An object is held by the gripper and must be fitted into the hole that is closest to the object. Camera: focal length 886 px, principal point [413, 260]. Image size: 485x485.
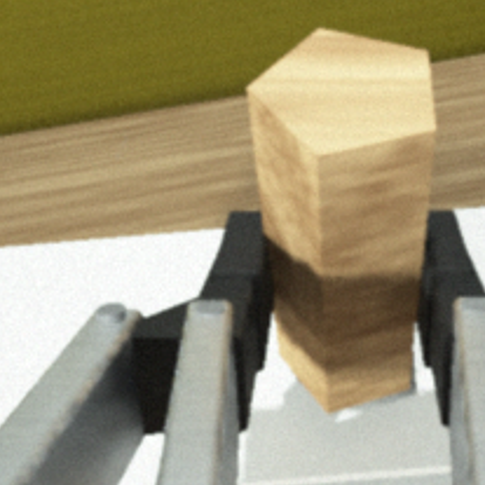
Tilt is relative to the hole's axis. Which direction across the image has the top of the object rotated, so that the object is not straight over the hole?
Right
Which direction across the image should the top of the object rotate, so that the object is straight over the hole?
Left
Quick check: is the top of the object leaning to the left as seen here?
No.
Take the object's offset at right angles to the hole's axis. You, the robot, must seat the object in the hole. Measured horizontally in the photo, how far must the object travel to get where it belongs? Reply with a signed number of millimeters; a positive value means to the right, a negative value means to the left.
+2 mm
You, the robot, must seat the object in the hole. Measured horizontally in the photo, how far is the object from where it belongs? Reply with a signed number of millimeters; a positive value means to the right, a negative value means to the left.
-2 mm
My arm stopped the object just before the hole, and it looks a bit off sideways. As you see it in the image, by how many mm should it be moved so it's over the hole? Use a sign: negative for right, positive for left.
-2 mm
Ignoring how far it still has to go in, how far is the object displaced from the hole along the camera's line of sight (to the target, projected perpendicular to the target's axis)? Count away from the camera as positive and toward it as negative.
-4 mm
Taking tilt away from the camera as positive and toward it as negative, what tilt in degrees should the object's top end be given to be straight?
+9°
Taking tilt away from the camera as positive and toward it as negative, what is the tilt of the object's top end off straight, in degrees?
-9°
